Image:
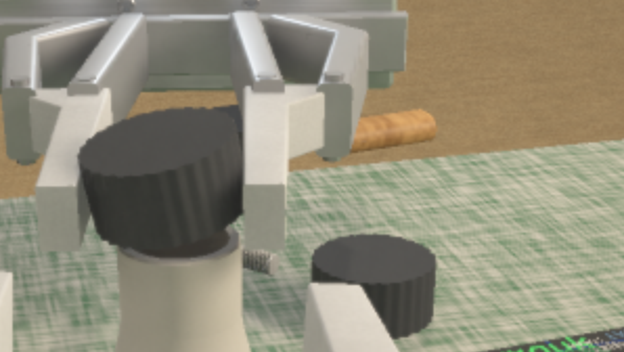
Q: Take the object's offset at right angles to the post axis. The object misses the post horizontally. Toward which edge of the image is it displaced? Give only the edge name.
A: left

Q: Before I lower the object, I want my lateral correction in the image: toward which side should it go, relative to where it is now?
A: The right.

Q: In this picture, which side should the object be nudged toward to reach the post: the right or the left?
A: It should be nudged toward the right.

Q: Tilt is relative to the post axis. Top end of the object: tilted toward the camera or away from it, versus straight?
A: Toward

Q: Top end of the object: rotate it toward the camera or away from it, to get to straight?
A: Away

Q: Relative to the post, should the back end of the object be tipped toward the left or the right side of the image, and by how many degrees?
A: Toward the right side, 9.7 degrees

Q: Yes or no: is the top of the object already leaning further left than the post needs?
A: yes

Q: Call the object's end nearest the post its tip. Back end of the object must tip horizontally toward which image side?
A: Right
